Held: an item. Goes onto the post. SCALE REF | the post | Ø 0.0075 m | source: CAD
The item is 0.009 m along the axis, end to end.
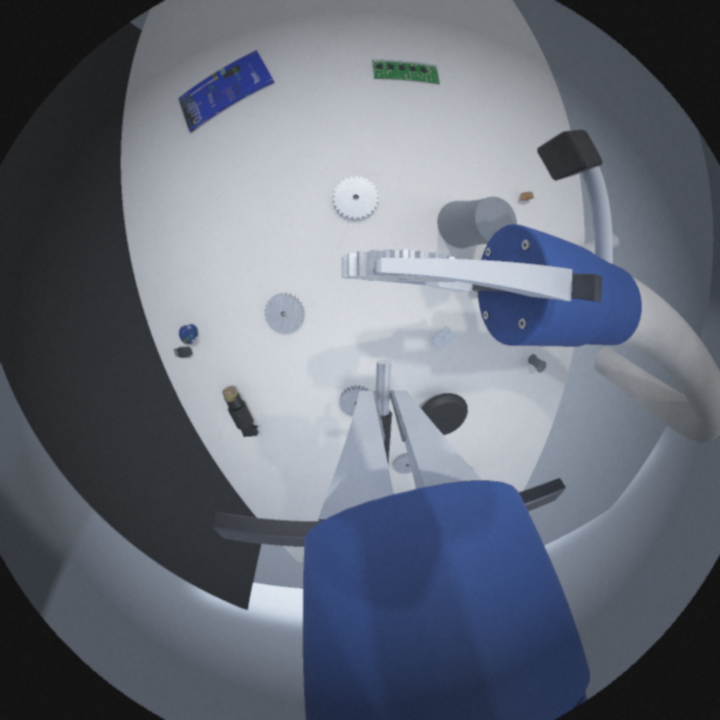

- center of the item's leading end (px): (399, 278)
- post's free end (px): (383, 361)
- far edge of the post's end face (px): (384, 359)
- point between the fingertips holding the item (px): (366, 272)
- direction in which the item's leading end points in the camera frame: [-0.01, 0.96, 0.27]
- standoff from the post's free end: 39 mm
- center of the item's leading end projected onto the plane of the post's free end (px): (396, 362)
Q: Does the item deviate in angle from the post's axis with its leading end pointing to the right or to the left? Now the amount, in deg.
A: 0.0°
